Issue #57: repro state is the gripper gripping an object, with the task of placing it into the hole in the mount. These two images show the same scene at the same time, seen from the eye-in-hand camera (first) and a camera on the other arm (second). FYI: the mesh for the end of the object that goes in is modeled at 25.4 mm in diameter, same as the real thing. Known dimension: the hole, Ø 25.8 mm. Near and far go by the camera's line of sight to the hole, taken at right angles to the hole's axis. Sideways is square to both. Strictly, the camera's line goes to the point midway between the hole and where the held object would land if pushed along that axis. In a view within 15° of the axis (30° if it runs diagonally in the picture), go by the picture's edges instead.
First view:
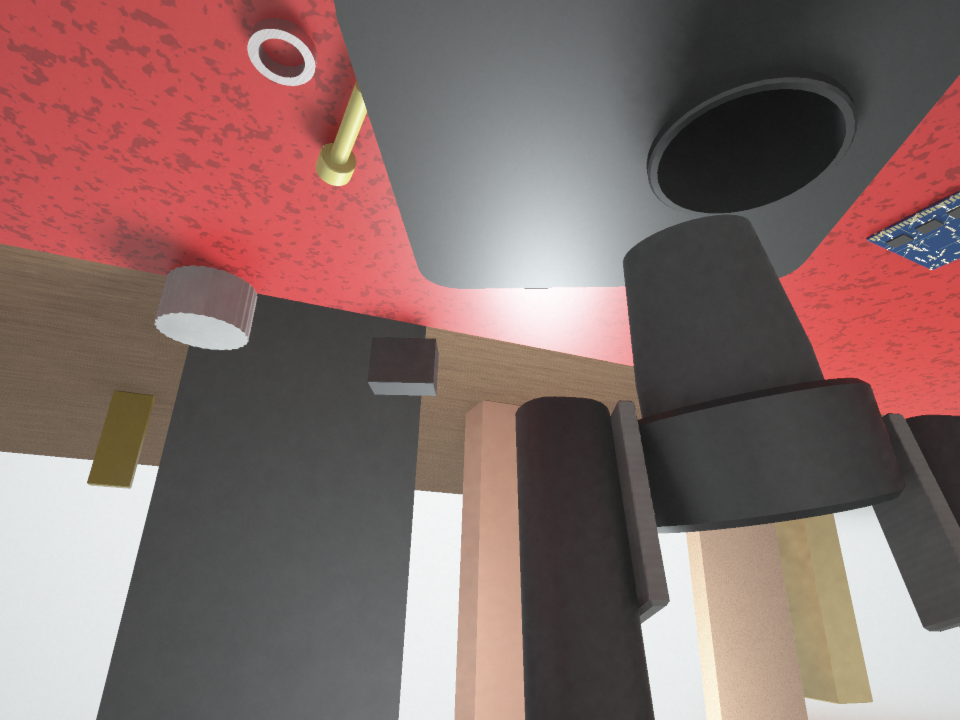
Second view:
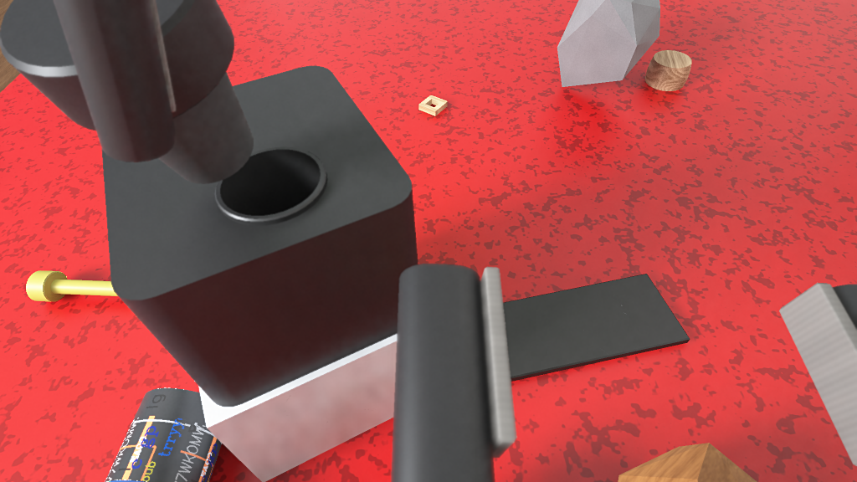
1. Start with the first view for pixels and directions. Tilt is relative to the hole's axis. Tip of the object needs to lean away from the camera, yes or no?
Yes

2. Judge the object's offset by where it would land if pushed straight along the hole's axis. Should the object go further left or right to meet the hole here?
right

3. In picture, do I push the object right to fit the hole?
Yes

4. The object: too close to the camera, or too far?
Too far

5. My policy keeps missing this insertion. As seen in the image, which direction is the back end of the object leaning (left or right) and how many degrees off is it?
Right, 6 degrees
